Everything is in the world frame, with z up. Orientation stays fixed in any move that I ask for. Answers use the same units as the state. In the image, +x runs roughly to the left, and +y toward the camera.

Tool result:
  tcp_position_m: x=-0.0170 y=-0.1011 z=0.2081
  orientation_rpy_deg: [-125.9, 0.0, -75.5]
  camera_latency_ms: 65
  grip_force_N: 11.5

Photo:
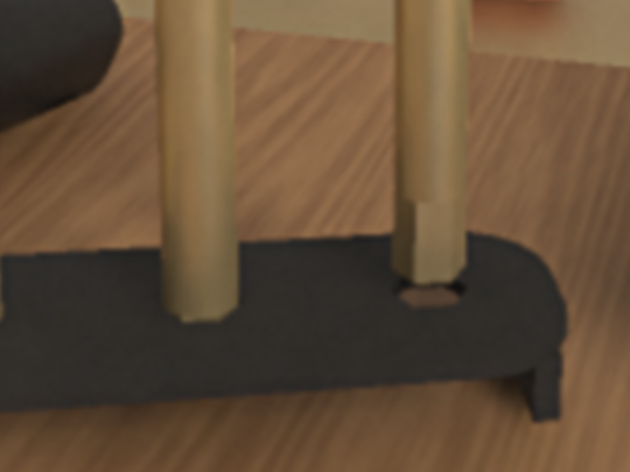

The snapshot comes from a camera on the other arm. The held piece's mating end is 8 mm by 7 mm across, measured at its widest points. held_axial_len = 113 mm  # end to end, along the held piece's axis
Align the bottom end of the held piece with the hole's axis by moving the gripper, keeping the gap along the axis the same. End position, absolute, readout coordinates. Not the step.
x=-0.0171 y=-0.1011 z=0.2081
